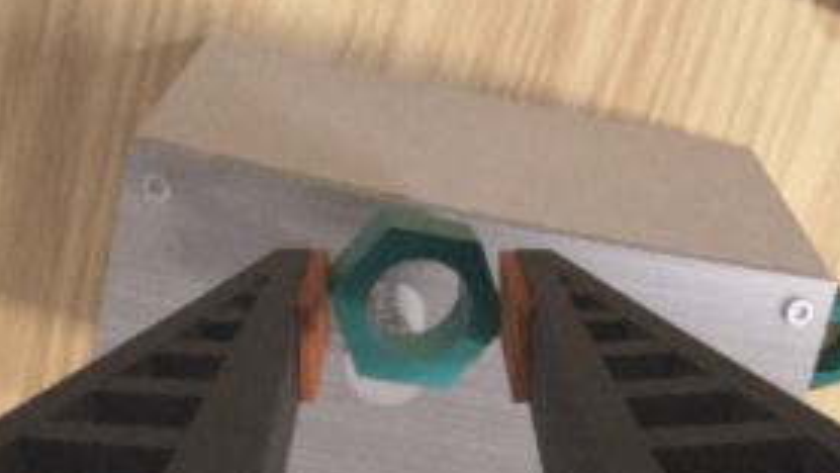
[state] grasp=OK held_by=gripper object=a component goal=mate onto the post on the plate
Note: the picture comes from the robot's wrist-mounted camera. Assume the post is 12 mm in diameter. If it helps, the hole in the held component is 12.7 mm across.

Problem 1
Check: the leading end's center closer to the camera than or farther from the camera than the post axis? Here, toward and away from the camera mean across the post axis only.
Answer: Closer

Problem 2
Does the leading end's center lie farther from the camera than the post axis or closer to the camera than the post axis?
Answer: Closer

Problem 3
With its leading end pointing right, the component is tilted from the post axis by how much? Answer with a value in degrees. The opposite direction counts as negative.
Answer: -7.0

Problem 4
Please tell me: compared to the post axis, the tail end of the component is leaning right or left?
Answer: Right
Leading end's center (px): (409, 286)
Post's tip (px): (385, 366)
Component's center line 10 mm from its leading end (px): (418, 309)
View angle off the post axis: 20.5°
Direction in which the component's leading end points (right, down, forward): [-0.12, 0.01, 0.99]
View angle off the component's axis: 17.7°
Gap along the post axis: 5 mm
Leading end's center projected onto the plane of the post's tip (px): (409, 275)
